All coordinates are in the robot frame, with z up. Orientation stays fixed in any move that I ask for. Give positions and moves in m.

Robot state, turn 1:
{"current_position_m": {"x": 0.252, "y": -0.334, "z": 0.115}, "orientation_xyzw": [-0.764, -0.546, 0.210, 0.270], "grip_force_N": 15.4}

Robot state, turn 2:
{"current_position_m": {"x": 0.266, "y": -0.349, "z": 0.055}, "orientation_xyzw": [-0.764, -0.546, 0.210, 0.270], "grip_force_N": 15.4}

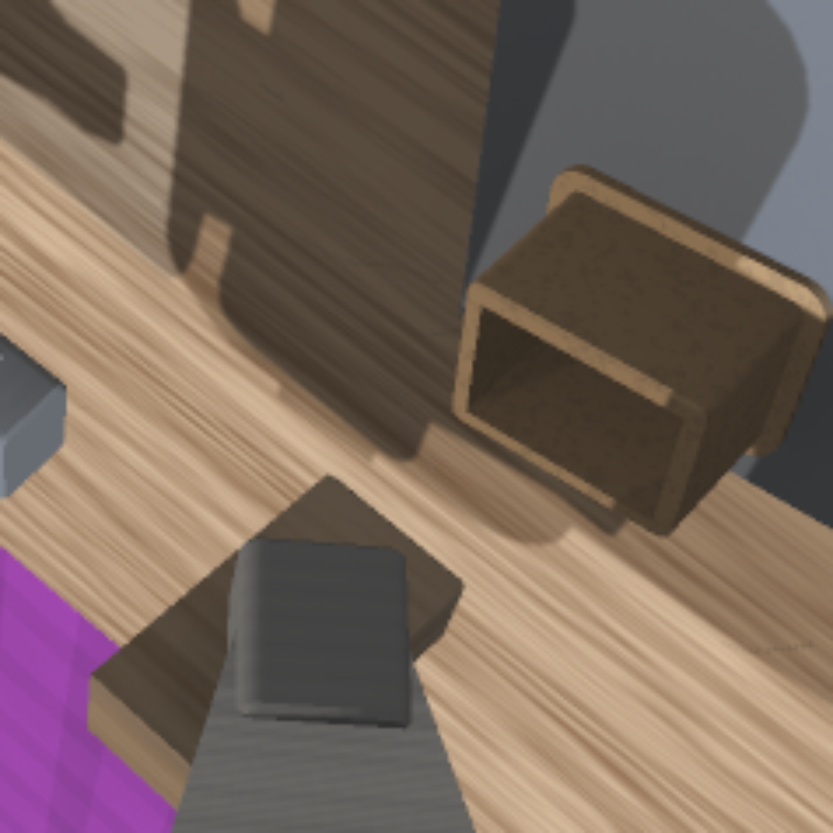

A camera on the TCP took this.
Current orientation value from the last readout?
[-0.764, -0.546, 0.210, 0.270]
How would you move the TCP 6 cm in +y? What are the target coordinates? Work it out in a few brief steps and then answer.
Now at {"x": 0.266, "y": -0.349, "z": 0.055}
Move by {"x": 0.000, "y": 0.060, "z": 0.000}
x: 0.266 + 0.000 = 0.266
y: -0.349 + 0.060 = -0.289
z: 0.055 + 0.000 = 0.055
Answer: {"x": 0.266, "y": -0.289, "z": 0.055}
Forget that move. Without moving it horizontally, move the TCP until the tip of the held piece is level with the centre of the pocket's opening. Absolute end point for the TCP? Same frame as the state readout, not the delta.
{"x": 0.266, "y": -0.349, "z": 0.032}
